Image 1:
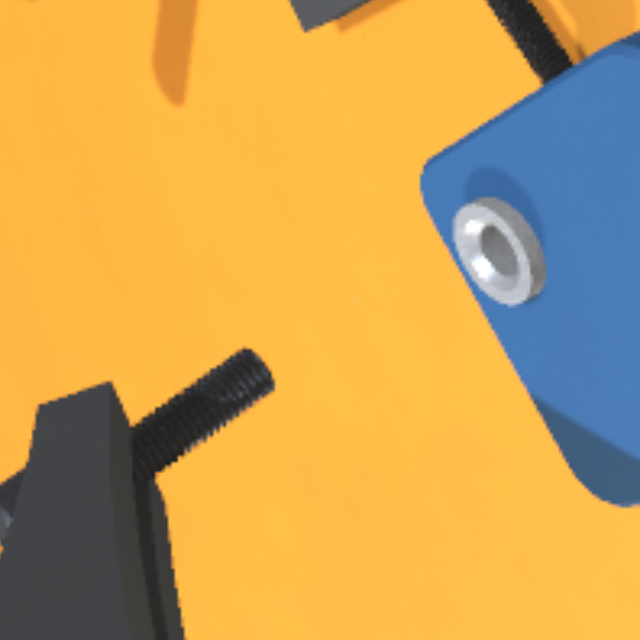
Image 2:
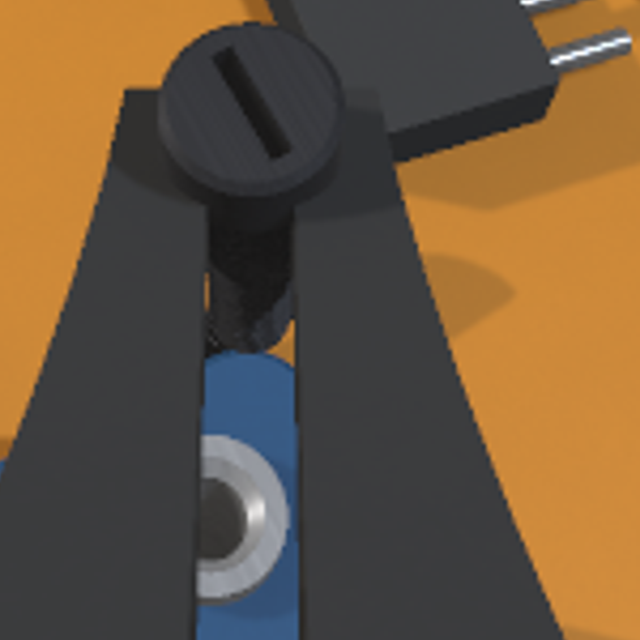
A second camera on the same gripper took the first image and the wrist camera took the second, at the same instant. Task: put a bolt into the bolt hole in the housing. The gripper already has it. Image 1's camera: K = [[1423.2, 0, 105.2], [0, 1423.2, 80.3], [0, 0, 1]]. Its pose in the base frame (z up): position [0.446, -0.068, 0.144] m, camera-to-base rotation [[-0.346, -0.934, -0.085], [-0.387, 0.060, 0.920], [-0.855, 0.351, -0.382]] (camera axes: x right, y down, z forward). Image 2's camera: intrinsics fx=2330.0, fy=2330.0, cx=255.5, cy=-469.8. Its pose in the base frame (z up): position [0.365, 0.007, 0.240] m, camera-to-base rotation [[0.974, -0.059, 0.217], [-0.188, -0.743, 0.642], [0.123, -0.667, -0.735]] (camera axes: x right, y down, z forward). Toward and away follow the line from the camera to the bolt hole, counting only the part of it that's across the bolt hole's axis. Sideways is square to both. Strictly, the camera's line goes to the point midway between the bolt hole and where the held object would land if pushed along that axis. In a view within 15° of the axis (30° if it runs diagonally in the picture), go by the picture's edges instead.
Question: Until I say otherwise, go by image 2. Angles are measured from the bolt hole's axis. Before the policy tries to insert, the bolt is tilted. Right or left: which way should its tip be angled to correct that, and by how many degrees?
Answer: Left, 6 degrees

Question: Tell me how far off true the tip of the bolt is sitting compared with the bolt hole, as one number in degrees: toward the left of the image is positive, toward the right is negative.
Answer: -6°

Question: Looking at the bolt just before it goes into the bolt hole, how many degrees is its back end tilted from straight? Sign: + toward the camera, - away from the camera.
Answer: +4°

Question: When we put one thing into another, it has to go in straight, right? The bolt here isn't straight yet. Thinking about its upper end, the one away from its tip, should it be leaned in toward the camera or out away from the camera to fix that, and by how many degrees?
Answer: Out away from the camera, 4 degrees.

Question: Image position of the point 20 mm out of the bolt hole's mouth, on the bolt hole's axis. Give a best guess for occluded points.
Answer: (238, 417)

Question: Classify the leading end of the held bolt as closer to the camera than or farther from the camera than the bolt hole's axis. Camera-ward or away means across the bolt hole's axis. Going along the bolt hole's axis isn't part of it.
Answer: farther

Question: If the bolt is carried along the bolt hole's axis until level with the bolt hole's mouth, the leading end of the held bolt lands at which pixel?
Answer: (202, 480)

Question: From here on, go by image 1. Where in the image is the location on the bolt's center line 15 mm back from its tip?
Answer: (151, 445)

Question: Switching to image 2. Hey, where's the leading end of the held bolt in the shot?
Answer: (250, 314)

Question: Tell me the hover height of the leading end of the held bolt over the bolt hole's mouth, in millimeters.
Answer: 32.0 mm

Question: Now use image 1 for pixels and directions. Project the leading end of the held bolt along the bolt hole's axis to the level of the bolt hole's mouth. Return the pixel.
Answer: (477, 254)

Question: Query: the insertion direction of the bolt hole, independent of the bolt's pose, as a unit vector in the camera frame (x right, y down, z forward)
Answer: [0.85, -0.35, 0.38]

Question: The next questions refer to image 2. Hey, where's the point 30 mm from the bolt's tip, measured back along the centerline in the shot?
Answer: (251, 125)

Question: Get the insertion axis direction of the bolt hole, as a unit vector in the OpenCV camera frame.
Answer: [-0.12, 0.67, 0.74]

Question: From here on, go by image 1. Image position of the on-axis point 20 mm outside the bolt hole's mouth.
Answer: (357, 325)

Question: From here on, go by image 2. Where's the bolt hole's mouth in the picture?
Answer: (209, 513)

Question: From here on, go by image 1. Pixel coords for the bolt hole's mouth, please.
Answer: (491, 254)

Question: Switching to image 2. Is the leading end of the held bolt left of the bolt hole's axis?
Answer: yes

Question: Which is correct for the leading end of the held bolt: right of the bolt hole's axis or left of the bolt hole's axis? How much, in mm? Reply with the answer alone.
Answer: left, 1.3 mm

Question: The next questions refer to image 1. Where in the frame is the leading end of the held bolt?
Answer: (258, 369)
